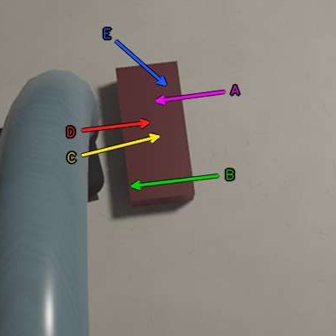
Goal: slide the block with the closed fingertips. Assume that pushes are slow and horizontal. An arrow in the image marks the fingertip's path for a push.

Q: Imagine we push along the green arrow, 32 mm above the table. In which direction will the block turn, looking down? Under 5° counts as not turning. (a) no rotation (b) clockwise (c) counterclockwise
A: b
